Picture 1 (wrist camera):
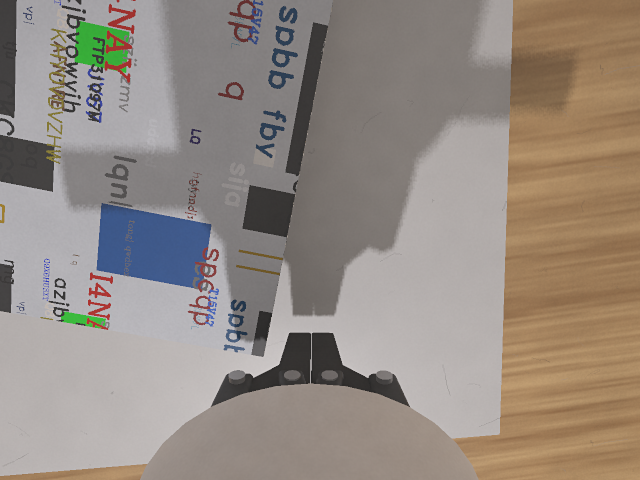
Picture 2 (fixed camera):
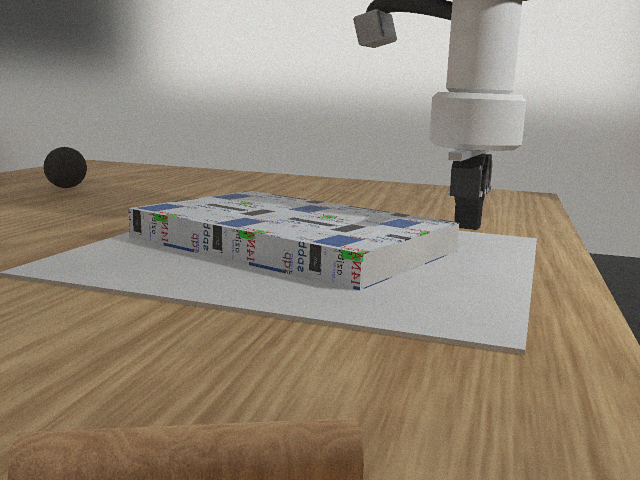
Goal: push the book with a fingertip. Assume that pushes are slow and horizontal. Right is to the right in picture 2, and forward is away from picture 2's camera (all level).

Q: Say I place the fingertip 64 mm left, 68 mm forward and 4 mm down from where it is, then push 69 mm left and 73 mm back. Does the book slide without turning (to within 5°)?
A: Yes
